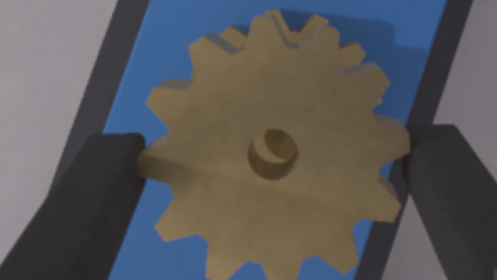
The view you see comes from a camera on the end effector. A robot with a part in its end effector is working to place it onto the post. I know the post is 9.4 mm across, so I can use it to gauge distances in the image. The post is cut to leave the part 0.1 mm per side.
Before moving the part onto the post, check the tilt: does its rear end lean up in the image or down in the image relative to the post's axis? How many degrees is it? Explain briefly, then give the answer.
Leading end at (276, 139)
10 mm back along its center line: (274, 149)
If it were straight, that would be at (276, 149)
The difference has a component of 0.4 px down in the image
At about 5.24 px/mm, that's 0.4 / 5.24 = 0.1 mm
Its rear end leans asin(0.1 / 10) = 1° that way, so its leading end points up in the image
Answer: 1° down
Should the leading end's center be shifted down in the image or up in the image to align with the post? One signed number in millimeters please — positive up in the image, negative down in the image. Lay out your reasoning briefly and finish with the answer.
Leading end at (276, 139), post at (286, 137)
Gap along the axis ≈ 3.5 mm
Pushed straight on, it lands at (276, 136)
Its miss has a component of 0.8 px up in the image
Scale that way ≈ 4.8 px/mm
Offset = 0.8 / 4.8 = 0.2 mm
Answer: -0.2
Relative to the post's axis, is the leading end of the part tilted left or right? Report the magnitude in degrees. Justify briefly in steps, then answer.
Leading end at (276, 139)
10 mm back along its center line: (274, 149)
If it were straight, that would be at (276, 149)
The difference has a component of 2.7 px left
At about 5.18 px/mm, that's 2.7 / 5.18 = 0.5 mm
Its rear end leans asin(0.5 / 10) = 3° that way, so its leading end points right
Answer: 3° right
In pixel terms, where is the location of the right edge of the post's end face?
(308, 136)
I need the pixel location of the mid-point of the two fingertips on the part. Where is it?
(275, 154)
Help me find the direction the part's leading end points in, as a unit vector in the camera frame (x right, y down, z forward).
[-0.01, 0.04, 1.00]
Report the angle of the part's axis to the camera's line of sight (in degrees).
11
